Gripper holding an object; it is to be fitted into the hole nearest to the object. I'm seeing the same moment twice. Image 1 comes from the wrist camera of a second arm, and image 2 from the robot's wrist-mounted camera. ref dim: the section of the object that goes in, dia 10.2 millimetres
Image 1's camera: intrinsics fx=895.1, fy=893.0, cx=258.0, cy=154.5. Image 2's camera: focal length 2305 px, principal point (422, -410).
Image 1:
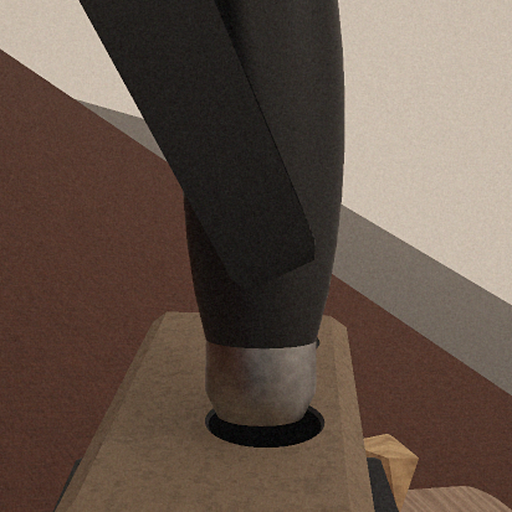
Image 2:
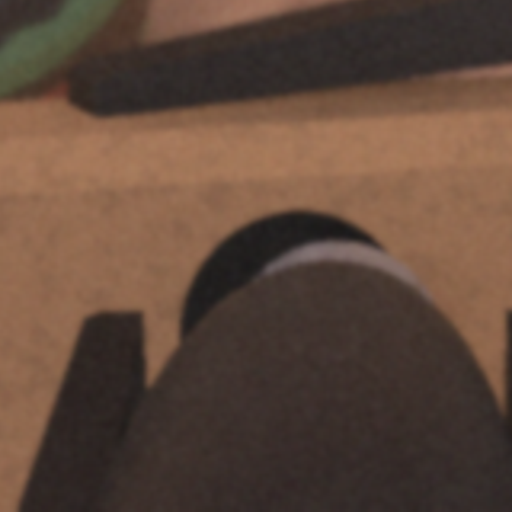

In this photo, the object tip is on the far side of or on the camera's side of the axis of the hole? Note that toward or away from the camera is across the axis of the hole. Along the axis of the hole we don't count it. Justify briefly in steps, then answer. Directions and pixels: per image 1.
Image 1: leading end at (260, 414), hole at (264, 420)
Image 2: leading end at (338, 341), hole at (296, 330)
Let g be the gap along the axis, d the offset away from image 1's camera, and s the offset to the right in image 1
s ≈ -0.4 mm
In image 1 it looks 0.5 mm out along the axis: 0.91 g + 0.41 d = 0.5
In image 2 it looks 1.5 mm across the axis (right is positive): -0.92 d + 0.4 s = 1.5
Solving: g = 1.4 mm, d = -1.8 mm
So: Camera's side
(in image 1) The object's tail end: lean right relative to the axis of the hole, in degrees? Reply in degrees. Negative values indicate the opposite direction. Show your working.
Leading end at (260, 414)
30 mm back along its center line: (263, 89)
If it were straight, that would be at (264, 88)
The difference has a component of 0.7 px left
At about 11.1 px/mm, that's 0.7 / 11.1 = 0.1 mm
Its tail end leans asin(0.1 / 30) = 0° that way
So: 0
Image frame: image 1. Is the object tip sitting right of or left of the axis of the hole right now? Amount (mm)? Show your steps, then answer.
Leading end at (260, 414), hole at (264, 420)
Gap along the axis ≈ 1.4 mm
Pushed straight in, it lands at (260, 428)
Its miss has a component of 4.5 px left
Scale that way ≈ 10.75 px/mm
Offset = 4.5 / 10.75 = 0.4 mm
So: Left, 0.4 mm
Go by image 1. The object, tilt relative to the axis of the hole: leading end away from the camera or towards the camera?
Towards
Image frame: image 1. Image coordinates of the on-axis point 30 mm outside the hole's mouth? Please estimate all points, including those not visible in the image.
(268, 102)
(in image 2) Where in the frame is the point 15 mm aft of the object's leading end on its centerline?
(326, 433)
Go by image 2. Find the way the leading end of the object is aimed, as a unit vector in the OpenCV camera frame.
[0.00, 0.07, 1.00]
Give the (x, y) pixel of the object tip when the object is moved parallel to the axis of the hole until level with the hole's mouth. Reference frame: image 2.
(334, 334)
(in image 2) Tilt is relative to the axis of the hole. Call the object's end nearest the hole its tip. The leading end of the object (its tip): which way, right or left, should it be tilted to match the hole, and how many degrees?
Left, 10°
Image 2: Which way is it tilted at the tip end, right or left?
right
